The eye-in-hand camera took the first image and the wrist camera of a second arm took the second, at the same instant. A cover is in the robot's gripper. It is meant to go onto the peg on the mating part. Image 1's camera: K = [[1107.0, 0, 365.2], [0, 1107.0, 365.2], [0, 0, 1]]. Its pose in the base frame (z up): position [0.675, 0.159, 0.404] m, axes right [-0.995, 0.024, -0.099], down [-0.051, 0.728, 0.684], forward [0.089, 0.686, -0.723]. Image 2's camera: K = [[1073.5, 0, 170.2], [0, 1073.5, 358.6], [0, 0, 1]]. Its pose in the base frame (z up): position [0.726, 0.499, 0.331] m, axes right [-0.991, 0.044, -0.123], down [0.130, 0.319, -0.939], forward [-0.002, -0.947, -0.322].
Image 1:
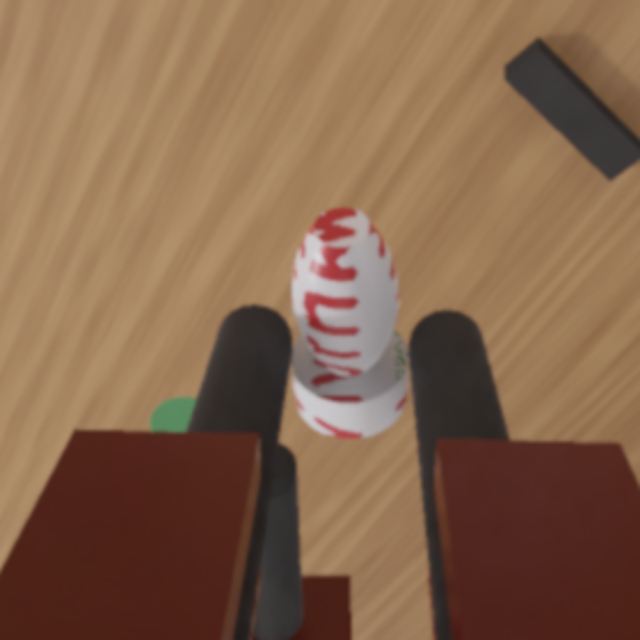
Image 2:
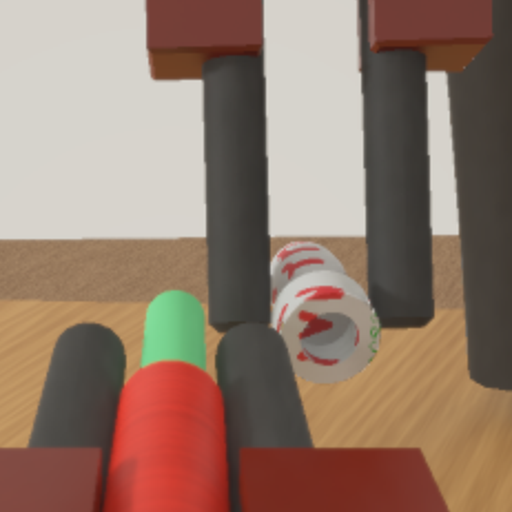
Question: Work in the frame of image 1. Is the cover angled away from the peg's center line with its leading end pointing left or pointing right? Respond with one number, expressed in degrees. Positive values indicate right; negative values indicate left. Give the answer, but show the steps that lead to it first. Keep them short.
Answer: Leading end at (351,393)
30 mm back along its center line: (344,280)
If it were straight, that would be at (357,270)
The difference has a component of 13.9 px left
At about 6.22 px/mm, that's 13.9 / 6.22 = 2.2 mm
Its back end leans asin(2.2 / 30) = 4° that way, so its leading end points right
Final answer: 4
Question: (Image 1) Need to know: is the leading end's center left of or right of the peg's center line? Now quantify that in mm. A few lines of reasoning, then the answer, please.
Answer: Leading end at (351,393), peg at (181,420)
Gap along the axis ≈ 2.1 mm
Pushed straight on, it lands at (351,401)
Its miss has a component of 169.9 px right
Scale that way ≈ 5.58 px/mm
Offset = 169.9 / 5.58 = 30.4 mm
Final answer: 30.4 mm right
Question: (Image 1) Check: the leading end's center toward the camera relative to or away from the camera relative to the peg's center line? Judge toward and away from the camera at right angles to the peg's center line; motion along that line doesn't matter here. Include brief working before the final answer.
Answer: Image 1: leading end at (351,393), peg at (181,420)
Image 2: leading end at (330,339), peg at (175,318)
Let g be the gap along the axis, d the offset away from image 1's camera, and s the offset to the right in image 1
s ≈ 30.4 mm
In image 1 it looks 0.8 mm out along the axis: 0.65 g + 0.76 d - 0.09 s = 0.8
In image 2 it looks -2.7 mm out along the axis: 0.35 g - 0.94 d - 0.02 s = -2.7
Solving: g = 2.0 mm, d = 3.0 mm
Final answer: Away
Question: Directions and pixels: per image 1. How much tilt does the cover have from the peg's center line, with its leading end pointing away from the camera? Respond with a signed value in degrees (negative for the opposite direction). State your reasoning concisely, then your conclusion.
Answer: If it were straight, the cover would be seen about 41° from end-on
It's seen about 37° from end-on
Its back end leans 41 - 37 = 4° toward the camera, so its leading end points away from the camera
Final answer: 4
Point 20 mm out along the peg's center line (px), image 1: (172,342)
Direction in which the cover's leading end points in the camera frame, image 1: [0.03, 0.62, 0.78]
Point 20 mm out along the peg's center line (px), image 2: (177,284)
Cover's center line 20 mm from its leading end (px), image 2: (312,298)
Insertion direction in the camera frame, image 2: [-0.02, 0.38, -0.92]
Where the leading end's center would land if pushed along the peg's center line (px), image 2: (331,343)
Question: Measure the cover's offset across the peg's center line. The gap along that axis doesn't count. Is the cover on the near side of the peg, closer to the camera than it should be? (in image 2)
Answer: No
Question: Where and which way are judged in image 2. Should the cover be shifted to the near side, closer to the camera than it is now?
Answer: Yes
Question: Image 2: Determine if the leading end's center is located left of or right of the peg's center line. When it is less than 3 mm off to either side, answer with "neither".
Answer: Right
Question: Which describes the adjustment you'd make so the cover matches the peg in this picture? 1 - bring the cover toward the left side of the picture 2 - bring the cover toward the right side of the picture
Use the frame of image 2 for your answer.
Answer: 1
